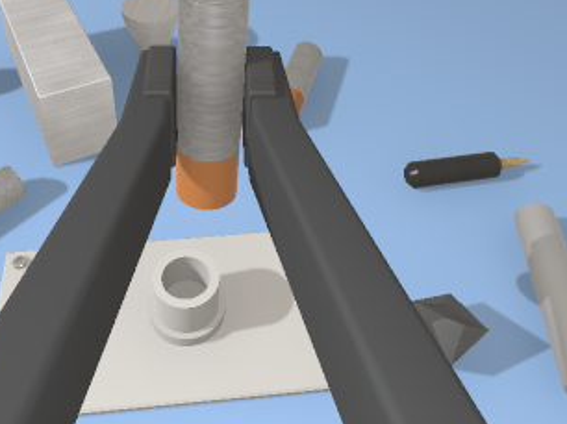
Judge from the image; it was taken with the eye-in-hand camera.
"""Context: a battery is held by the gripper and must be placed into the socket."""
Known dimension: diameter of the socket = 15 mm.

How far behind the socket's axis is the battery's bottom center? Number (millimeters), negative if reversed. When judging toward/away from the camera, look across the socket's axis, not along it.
-14.4
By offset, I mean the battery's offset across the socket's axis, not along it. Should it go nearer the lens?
No
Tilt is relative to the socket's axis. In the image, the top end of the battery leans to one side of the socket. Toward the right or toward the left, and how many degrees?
Toward the right, 2°
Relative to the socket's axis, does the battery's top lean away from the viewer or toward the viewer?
Away
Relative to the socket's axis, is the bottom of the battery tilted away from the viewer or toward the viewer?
Toward
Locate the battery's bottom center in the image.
[206, 191]
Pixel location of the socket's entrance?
[185, 277]
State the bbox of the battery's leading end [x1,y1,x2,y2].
[176, 173, 236, 211]
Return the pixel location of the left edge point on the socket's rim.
[161, 278]
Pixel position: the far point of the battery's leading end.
[205, 173]
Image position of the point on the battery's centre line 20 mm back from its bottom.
[209, 119]
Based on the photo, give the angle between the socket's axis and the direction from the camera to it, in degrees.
34
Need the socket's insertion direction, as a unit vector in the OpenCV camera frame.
[0.00, 0.78, 0.62]
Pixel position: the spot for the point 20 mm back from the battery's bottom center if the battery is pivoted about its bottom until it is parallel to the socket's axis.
[206, 129]
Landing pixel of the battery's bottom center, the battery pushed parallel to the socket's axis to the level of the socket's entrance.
[206, 319]
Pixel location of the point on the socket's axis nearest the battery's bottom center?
[181, 148]
